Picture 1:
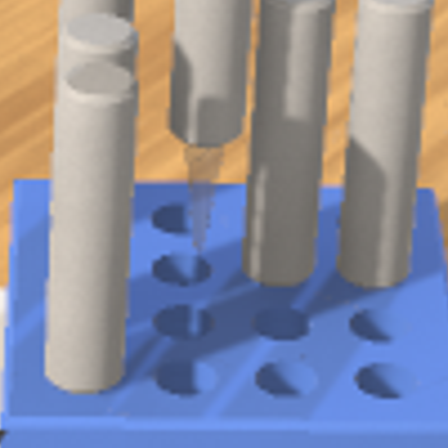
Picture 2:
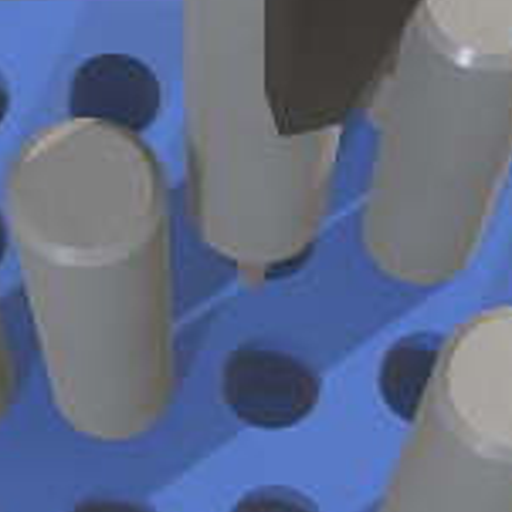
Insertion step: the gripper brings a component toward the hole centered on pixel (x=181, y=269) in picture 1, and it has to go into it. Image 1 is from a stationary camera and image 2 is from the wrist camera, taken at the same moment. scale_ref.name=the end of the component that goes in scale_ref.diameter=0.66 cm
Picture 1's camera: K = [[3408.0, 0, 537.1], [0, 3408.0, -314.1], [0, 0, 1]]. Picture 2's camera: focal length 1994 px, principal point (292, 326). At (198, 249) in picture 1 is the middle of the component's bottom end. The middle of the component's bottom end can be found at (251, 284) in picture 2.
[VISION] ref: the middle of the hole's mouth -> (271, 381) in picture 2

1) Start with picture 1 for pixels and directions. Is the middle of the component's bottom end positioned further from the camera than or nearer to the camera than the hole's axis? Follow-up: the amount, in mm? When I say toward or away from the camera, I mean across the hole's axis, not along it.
Nearer, 7.0 mm
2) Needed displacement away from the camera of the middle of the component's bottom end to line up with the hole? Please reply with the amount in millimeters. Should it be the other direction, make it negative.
+7.0
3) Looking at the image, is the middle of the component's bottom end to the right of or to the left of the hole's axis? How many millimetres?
Right, 2.4 mm
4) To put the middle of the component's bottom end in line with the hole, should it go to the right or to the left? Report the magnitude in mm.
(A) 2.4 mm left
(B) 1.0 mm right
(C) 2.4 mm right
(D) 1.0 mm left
A
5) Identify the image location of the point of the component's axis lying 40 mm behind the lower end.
(213, 23)
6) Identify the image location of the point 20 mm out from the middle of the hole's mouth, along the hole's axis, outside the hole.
(188, 160)
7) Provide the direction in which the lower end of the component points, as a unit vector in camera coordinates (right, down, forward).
[-0.09, 0.92, 0.37]
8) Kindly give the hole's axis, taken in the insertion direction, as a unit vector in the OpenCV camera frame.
[-0.09, 0.92, 0.37]
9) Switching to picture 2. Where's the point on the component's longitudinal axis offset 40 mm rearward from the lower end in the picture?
(264, 110)
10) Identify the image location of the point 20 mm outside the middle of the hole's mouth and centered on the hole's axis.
(279, 316)
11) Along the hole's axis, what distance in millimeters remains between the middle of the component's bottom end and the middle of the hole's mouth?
8.1 mm
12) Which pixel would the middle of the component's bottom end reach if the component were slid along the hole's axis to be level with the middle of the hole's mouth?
(249, 311)
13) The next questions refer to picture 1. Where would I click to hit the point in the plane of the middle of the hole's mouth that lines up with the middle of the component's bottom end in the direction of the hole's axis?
(195, 294)
